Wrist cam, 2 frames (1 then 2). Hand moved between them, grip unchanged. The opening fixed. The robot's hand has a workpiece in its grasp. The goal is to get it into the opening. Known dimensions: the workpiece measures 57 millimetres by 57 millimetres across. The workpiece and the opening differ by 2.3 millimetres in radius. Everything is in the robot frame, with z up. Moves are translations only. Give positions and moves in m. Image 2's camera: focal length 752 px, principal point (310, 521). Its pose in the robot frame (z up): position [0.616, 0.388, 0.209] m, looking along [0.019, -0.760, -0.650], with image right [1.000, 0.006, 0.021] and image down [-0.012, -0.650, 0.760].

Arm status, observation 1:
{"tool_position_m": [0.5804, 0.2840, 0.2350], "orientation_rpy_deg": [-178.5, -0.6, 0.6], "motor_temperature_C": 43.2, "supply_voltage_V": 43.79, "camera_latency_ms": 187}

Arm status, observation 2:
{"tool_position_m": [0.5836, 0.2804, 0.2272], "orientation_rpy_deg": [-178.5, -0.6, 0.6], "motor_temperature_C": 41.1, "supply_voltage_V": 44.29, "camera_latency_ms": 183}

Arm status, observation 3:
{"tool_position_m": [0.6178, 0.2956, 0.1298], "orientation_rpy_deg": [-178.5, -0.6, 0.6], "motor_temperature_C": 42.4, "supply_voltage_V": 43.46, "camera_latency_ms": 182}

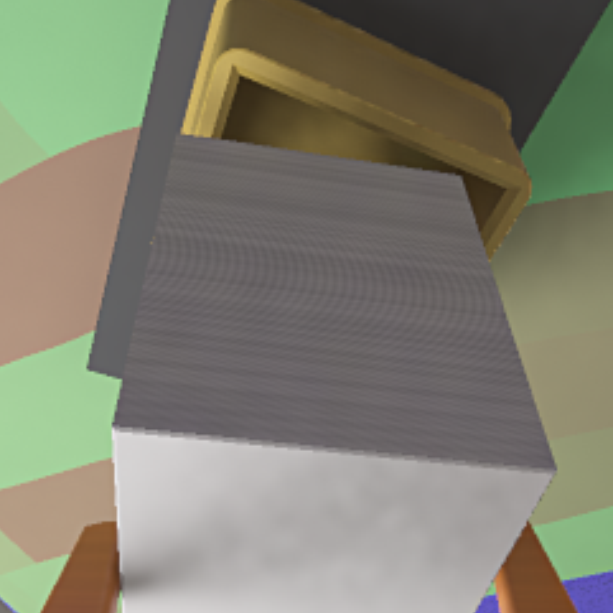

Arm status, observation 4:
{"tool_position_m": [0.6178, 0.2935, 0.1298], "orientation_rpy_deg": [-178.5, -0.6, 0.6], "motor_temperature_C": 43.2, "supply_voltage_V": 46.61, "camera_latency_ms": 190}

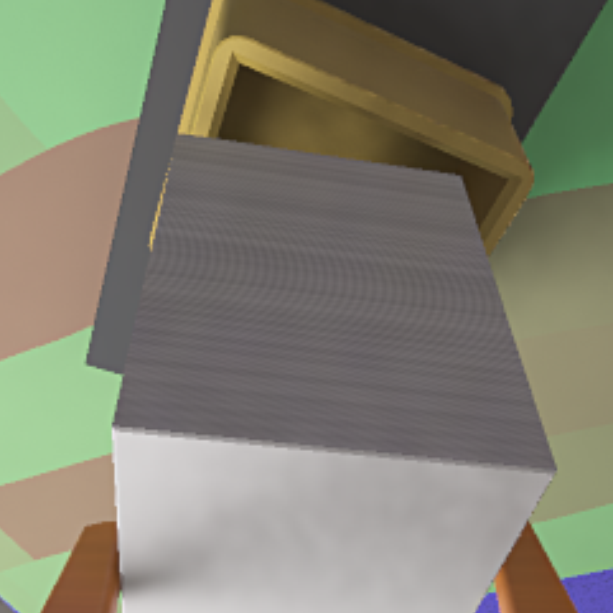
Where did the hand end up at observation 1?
[0.5804, 0.2840, 0.2350]

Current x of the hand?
0.6178
